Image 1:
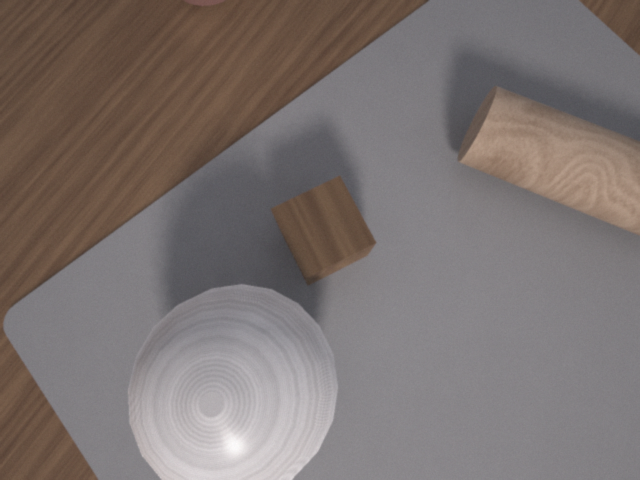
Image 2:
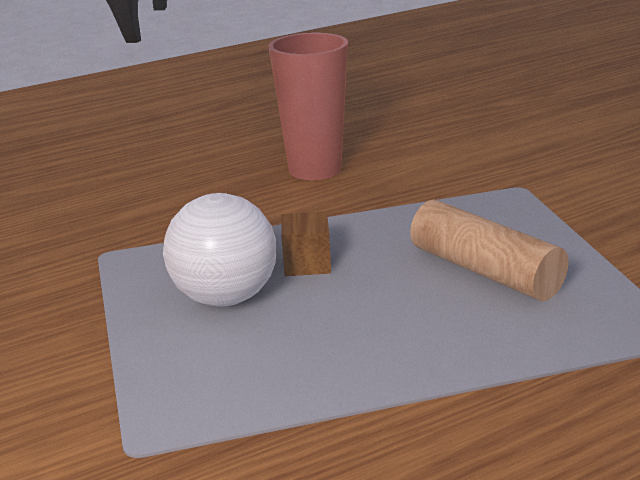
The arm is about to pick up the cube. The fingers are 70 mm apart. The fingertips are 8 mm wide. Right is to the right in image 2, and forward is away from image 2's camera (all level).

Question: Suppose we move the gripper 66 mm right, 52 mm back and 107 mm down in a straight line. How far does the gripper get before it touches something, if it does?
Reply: All the way
